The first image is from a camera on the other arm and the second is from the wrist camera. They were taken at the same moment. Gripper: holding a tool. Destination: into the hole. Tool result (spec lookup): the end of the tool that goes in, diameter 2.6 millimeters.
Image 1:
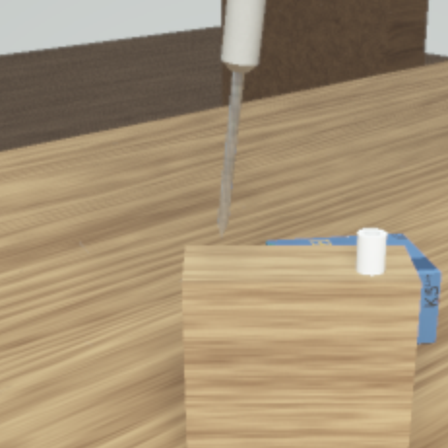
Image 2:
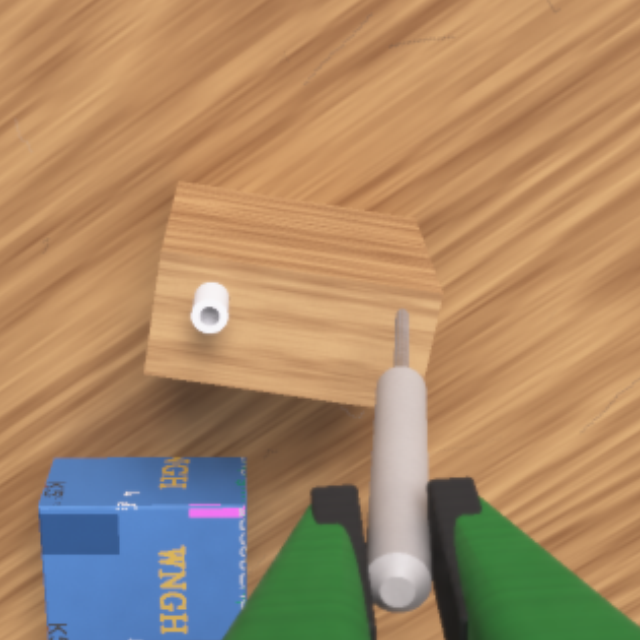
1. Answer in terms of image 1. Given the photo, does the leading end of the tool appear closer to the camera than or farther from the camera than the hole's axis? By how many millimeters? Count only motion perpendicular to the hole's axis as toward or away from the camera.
closer, 10.8 mm
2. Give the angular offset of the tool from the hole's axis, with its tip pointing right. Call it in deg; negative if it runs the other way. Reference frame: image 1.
-6.5
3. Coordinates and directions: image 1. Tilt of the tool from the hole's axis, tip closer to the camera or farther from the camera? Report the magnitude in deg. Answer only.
farther, 0.6°
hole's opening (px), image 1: x=372, y=233
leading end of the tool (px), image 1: x=221, y=237
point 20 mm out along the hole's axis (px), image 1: x=376, y=151
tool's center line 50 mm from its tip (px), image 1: x=244, y=15
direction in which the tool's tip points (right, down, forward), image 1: [-0.13, 0.87, 0.47]
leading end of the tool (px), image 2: x=402, y=309
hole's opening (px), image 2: x=209, y=316
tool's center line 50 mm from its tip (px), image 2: x=400, y=413
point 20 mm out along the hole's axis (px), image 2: x=204, y=357
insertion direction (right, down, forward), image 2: [-0.02, -0.35, 0.94]
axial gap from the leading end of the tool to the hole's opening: 1.6 mm
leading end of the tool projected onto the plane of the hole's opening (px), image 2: x=401, y=306
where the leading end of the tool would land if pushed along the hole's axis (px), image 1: x=221, y=244
